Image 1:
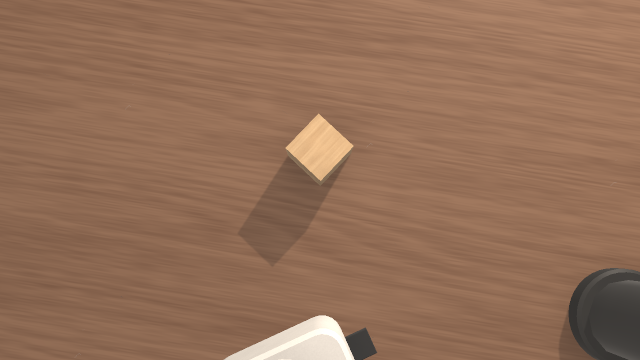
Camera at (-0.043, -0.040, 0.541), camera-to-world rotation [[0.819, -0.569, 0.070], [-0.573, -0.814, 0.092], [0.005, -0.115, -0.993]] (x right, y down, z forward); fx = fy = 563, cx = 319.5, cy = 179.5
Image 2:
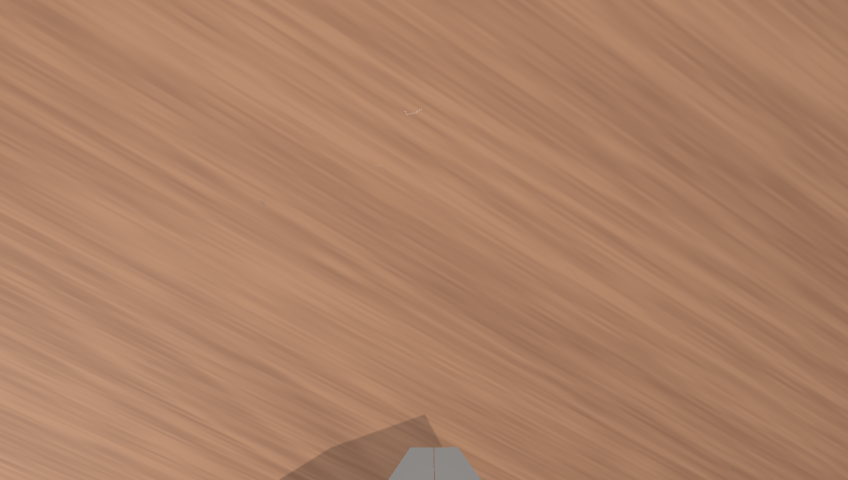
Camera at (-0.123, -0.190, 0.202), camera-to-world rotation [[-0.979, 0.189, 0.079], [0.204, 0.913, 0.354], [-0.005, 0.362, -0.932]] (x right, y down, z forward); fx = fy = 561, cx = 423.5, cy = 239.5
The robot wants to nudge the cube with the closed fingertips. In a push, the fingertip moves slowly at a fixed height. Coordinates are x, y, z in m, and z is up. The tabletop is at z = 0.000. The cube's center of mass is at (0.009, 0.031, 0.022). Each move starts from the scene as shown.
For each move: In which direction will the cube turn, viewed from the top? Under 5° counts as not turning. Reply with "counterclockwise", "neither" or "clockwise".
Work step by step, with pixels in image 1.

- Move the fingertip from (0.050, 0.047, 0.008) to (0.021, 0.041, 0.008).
Center of mass: (319, 151)
Path: (344, 115) to (323, 138)
Looking along the push, its line passes 0.008 m right of the center of mass.
Pushing on the right turns it counterclockwise.
Answer: counterclockwise

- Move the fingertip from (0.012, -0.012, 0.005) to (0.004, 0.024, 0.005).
Center of mass: (319, 151)
Path: (346, 188) to (319, 162)
Looking along the push, its line passes 0.006 m left of the center of mass.
Pushing on the left turns it clockwise.
Answer: clockwise

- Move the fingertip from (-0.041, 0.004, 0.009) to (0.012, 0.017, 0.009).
Center of mass: (319, 151)
Path: (292, 206) to (330, 163)
Looking along the push, its line passes 0.014 m right of the center of mass.
Pushing on the right turns it counterclockwise.
Answer: counterclockwise

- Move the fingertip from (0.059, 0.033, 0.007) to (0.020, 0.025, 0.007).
Center of mass: (319, 151)
Path: (360, 122) to (332, 152)
Looking along the push, its line passes 0.008 m left of the center of mass.
Pushing on the left turns it clockwise.
Answer: clockwise

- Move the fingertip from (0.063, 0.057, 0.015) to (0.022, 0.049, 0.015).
Center of mass: (319, 151)
Path: (349, 97) to (319, 129)
Looking along the push, its line passes 0.015 m right of the center of mass.
Pushing on the right turns it counterclockwise.
Answer: counterclockwise

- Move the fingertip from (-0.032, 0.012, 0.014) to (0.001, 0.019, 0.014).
Center of mass: (319, 151)
Path: (294, 193) to (319, 166)
Looking along the push, its line passes 0.010 m right of the center of mass.
Pushing on the right turns it counterclockwise.
Answer: counterclockwise
